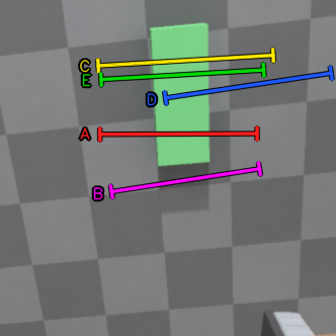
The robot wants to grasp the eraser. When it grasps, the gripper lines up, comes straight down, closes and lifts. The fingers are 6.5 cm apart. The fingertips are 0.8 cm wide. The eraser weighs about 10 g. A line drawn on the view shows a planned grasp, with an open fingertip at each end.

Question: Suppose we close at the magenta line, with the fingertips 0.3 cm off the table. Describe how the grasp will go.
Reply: The fingers miss it, and close on air.
